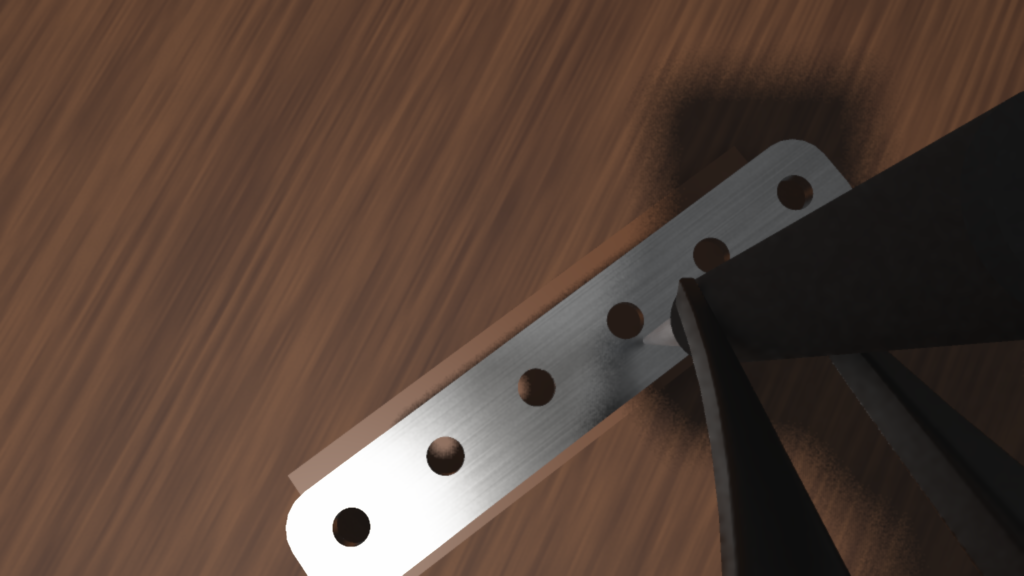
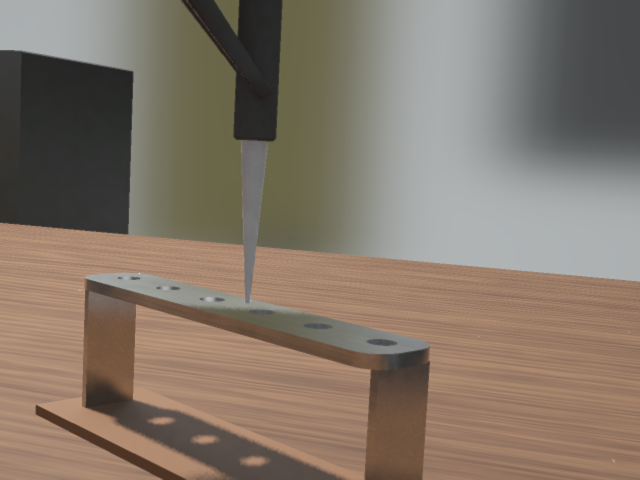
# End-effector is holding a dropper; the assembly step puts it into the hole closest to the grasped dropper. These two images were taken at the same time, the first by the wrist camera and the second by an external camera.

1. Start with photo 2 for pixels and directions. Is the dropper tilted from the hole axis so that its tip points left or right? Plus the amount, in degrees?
0°

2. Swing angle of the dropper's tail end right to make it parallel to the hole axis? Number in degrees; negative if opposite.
0

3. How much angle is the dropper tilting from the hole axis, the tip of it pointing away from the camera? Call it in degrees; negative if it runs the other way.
-1

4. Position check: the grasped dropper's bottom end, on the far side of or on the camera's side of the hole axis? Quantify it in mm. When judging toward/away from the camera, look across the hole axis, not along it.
Camera's side, 5 mm

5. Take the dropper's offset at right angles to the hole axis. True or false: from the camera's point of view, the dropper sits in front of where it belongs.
True
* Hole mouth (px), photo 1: (625, 320)
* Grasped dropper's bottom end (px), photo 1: (646, 340)
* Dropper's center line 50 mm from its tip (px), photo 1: (705, 322)
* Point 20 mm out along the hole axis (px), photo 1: (641, 312)
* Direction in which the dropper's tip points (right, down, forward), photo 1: [0.01, 0.14, 0.99]
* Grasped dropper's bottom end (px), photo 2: (247, 302)
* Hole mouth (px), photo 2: (261, 311)
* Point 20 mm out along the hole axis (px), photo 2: (264, 253)
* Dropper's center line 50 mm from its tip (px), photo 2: (254, 153)
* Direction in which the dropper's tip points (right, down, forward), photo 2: [-0.05, 0.99, 0.09]
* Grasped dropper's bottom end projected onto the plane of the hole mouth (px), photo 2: (246, 313)
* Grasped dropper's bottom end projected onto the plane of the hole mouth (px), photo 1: (643, 341)
